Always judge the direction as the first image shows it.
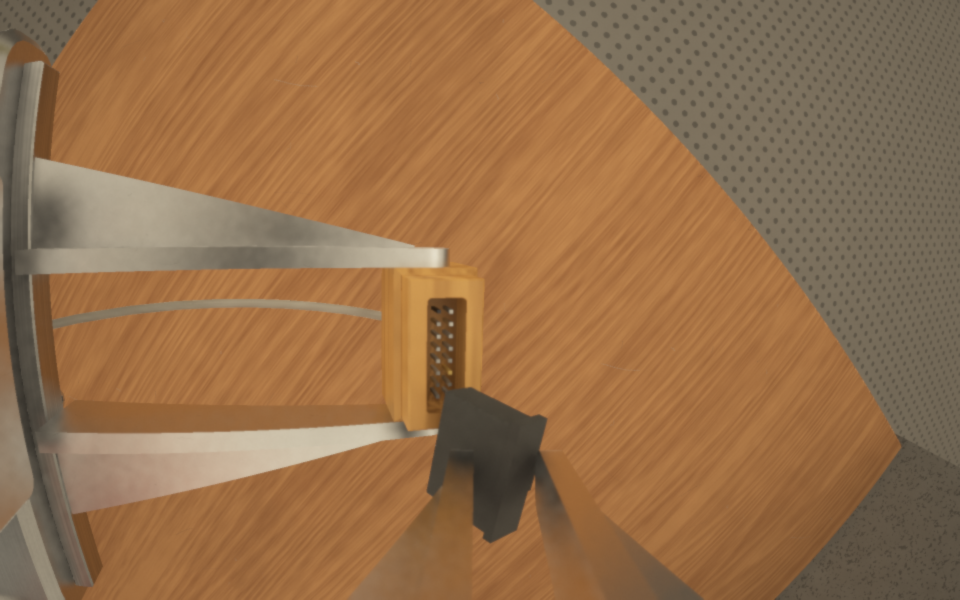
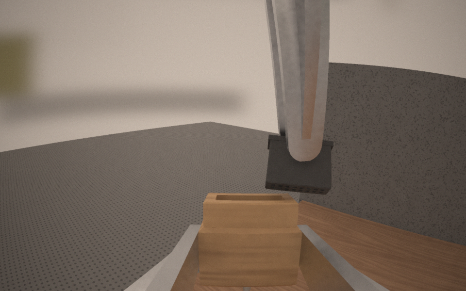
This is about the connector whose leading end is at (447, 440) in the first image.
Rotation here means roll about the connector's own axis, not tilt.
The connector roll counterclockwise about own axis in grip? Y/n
No
